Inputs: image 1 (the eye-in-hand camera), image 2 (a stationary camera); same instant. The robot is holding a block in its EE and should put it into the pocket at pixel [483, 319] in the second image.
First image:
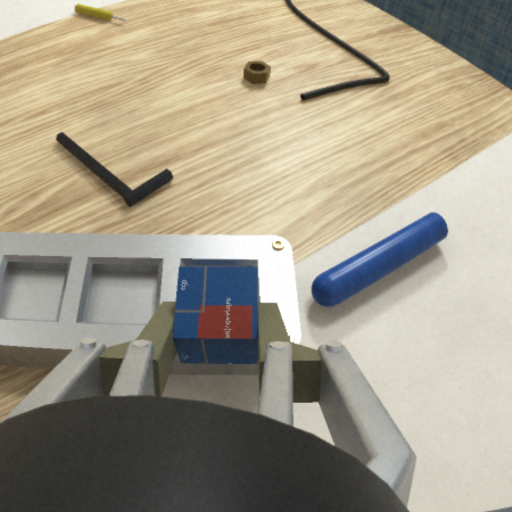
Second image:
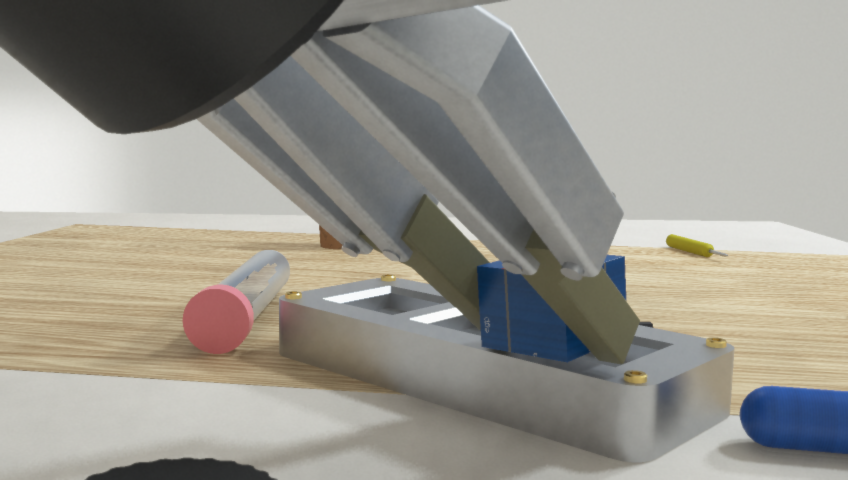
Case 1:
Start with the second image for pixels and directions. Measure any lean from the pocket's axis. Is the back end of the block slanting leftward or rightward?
It slants leftward.
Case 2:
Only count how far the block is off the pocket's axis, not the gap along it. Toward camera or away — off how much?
38.7 mm toward the camera.
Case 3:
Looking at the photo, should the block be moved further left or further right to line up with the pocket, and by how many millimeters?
Further left, 20.1 mm
